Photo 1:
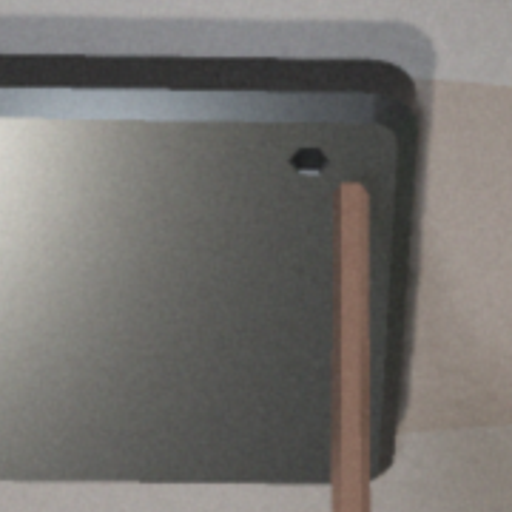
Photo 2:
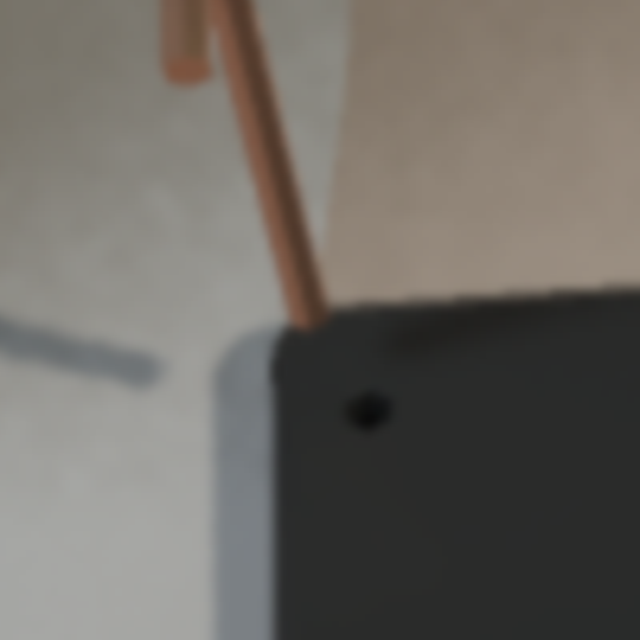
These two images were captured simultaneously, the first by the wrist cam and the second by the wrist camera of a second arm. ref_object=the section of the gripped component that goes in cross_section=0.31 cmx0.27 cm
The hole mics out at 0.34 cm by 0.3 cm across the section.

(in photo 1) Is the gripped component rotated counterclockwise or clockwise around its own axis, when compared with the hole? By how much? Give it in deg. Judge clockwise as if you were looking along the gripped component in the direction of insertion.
Can't tell exactly from this view: probably between 13° clockwise and 16° counterclockwise. A closer look or another angle would help.

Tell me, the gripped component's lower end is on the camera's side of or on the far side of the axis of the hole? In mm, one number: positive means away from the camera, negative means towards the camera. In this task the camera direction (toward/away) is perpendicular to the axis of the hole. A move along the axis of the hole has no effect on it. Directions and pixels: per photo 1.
-3.0

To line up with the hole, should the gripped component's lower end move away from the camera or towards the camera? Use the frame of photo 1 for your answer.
away

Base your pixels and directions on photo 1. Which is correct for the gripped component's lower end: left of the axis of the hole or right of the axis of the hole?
right

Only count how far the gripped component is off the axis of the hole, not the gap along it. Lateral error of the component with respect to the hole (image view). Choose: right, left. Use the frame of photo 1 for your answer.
Right

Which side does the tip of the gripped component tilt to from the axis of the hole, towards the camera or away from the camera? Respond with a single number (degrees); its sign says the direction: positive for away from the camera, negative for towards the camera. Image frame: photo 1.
0

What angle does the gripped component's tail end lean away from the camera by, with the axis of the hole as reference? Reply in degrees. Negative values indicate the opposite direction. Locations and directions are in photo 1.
0
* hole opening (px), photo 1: (309, 161)
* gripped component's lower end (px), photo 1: (350, 191)
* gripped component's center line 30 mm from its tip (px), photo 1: (350, 470)
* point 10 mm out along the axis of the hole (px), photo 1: (307, 242)
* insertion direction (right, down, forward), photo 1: [0.00, -0.78, 0.62]
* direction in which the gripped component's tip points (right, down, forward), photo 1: [0.00, -0.78, 0.62]
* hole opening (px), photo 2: (367, 408)
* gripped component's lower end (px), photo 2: (309, 313)
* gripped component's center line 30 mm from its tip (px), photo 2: (242, 49)
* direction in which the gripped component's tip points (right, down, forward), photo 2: [0.01, 0.42, 0.91]
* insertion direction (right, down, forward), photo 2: [0.01, 0.42, 0.91]
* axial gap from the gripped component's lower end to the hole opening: 6.6 mm
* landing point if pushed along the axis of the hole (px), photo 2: (322, 365)
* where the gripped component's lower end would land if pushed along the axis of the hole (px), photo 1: (350, 138)

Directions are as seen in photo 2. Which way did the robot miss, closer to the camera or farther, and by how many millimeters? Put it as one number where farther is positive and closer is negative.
+4.3 mm
